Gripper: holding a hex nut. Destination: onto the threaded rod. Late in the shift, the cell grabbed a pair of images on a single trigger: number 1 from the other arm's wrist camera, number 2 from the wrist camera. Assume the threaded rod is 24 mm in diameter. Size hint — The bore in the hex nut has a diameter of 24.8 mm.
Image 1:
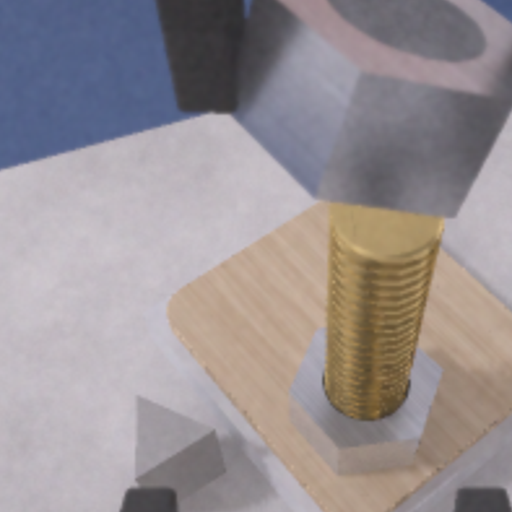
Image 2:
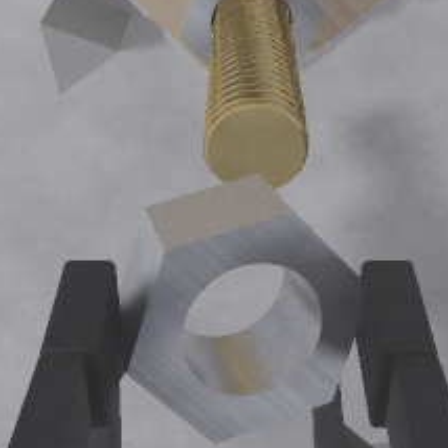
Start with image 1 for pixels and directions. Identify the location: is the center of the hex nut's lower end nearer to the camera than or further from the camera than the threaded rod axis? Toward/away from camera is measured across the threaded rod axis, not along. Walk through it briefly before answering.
Image 1: leading end at (360, 134), threaded rod at (387, 211)
Image 2: leading end at (223, 278), threaded rod at (256, 151)
Let g be the gap along the axis, d the offset away from image 1's camera, and s the offset to the right in image 1
s ≈ -6.2 mm
In image 1 it looks 11.6 mm out along the axis: 0.64 g + 0.77 d + 0.02 s = 11.6
In image 2 it looks 24.5 mm out along the axis: 0.52 g - 0.85 d + 0.09 s = 24.5
Solving: g = 31.0 mm, d = -10.5 mm
=> nearer
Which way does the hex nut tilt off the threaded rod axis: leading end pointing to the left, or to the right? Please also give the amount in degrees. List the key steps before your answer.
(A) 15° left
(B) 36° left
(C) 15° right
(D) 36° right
Leading end at (360, 134)
20 mm back along its center line: (405, 16)
If it were straight, that would be at (368, 29)
The difference has a component of 36.1 px to the right
At about 7.09 px/mm, that's 36.1 / 7.09 = 5.1 mm
Its back end leans asin(5.1 / 20) = 15° that way, so its leading end points to the left
=> A
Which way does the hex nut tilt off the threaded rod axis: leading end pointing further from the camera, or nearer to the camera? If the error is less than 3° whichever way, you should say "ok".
nearer
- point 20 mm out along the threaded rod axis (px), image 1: (396, 138)
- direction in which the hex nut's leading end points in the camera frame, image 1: [-0.28, 0.66, 0.70]
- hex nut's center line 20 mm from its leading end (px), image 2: (252, 329)
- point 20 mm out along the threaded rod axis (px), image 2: (258, 202)
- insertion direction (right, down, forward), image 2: [0.00, -0.48, 0.88]
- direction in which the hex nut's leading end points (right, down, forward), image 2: [-0.27, -0.25, 0.93]
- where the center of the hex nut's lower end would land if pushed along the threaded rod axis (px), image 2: (225, 189)
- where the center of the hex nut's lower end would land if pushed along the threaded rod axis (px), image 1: (352, 250)
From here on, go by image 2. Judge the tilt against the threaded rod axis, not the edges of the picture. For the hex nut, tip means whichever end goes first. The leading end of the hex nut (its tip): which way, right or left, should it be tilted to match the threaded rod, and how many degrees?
Right, 16°
